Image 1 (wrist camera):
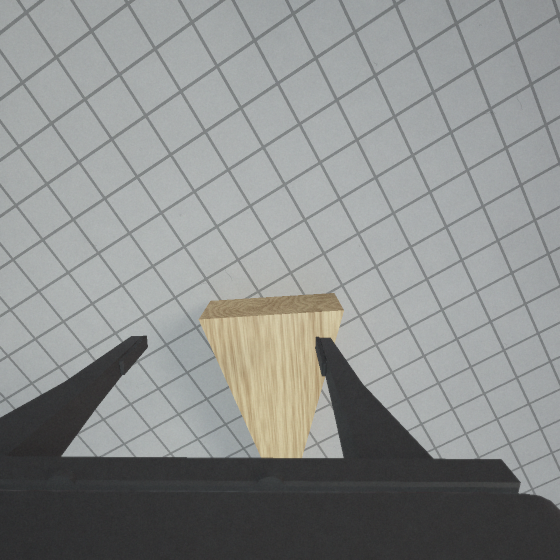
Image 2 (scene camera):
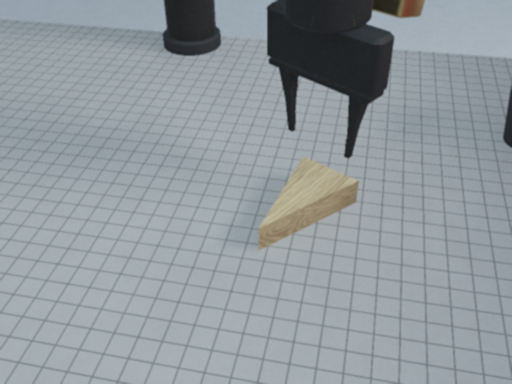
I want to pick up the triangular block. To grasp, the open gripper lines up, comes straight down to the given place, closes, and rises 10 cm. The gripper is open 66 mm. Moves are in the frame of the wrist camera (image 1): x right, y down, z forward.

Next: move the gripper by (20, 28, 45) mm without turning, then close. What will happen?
It's held firmly, and lifts cleanly.

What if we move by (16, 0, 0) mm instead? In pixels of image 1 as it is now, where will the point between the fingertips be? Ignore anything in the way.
(272, 341)

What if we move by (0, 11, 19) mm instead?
(237, 357)

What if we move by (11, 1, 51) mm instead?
(266, 326)

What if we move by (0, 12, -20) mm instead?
(223, 389)

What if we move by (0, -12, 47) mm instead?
(244, 304)

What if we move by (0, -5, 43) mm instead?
(243, 316)

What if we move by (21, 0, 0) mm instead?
(283, 341)

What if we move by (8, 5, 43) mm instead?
(259, 335)
